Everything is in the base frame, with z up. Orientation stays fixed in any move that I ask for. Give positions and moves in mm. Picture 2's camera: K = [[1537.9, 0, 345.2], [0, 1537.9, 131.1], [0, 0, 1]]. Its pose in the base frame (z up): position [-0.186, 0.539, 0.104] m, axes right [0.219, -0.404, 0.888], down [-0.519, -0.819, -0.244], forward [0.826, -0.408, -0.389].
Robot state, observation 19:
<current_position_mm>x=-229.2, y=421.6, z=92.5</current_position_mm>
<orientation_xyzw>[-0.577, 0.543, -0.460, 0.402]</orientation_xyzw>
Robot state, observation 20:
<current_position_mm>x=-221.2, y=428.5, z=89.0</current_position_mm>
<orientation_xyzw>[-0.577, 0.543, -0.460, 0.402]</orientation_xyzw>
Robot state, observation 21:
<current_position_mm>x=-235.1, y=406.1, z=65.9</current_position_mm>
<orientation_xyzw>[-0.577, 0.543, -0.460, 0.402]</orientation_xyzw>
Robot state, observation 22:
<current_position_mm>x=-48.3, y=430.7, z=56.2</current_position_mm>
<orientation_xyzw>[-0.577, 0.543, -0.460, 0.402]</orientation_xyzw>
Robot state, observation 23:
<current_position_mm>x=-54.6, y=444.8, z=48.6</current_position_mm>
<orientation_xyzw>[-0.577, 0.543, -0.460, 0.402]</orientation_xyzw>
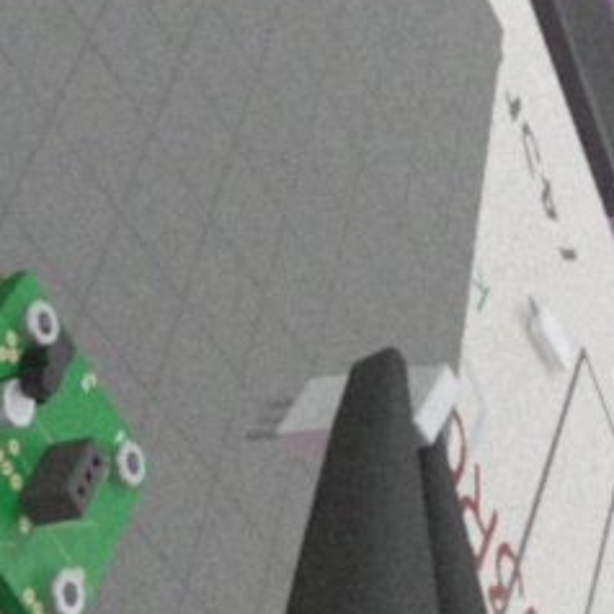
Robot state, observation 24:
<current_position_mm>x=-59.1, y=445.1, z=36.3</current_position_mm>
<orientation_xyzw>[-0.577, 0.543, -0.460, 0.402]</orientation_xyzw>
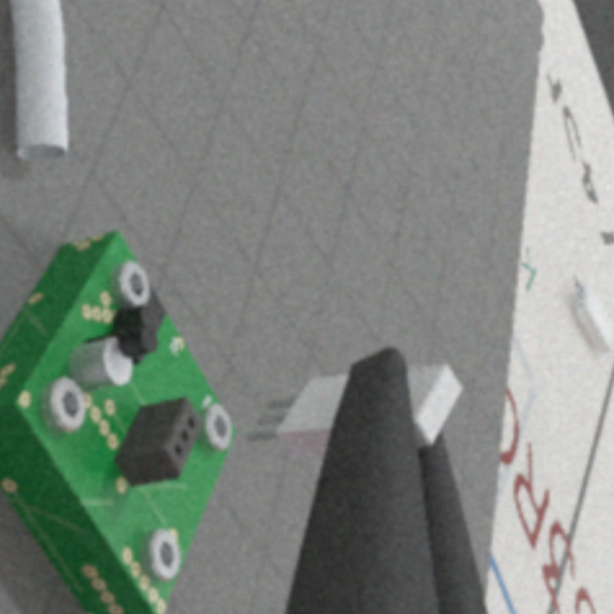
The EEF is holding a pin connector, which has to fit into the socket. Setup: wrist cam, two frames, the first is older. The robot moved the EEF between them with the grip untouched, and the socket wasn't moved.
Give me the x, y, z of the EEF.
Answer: x=-59.1, y=445.1, z=36.3
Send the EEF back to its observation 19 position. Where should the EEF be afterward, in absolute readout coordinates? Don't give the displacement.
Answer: x=-229.2, y=421.6, z=92.5
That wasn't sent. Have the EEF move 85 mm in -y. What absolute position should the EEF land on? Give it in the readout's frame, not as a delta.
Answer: x=-59.1, y=360.1, z=36.3
